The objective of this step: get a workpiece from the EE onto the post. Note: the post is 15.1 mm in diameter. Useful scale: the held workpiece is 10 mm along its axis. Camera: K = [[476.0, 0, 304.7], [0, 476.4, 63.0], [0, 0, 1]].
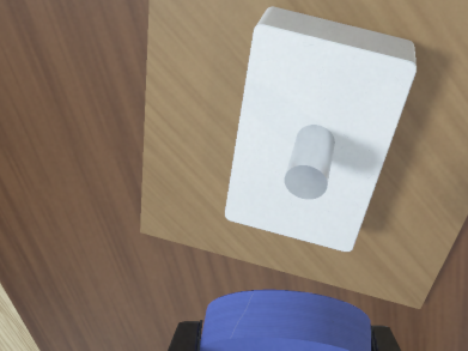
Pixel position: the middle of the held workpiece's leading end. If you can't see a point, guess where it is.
(288, 318)

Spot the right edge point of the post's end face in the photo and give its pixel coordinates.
(327, 187)

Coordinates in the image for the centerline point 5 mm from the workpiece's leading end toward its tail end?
(286, 340)

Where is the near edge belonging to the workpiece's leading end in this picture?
(299, 290)

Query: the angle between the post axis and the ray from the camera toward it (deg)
42

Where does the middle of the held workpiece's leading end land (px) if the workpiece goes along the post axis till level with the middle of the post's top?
(314, 189)

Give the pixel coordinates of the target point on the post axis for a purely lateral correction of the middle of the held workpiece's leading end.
(276, 309)

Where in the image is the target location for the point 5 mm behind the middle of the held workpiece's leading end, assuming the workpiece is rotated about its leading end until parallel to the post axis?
(284, 337)

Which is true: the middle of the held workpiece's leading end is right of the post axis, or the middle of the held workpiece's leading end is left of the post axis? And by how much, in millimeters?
3.5 mm right

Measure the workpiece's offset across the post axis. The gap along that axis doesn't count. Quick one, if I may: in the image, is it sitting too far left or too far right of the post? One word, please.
right

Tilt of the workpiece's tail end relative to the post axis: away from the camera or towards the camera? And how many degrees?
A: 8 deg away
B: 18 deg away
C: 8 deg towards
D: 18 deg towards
B

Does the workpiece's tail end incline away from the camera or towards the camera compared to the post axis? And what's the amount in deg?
18 deg away

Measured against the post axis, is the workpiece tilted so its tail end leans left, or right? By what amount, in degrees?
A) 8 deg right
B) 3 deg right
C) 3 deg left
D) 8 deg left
A

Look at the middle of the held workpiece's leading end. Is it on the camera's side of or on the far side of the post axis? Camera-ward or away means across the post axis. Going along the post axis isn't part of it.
far side

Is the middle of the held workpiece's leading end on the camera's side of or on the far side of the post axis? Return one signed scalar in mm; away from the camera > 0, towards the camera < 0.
+2.1
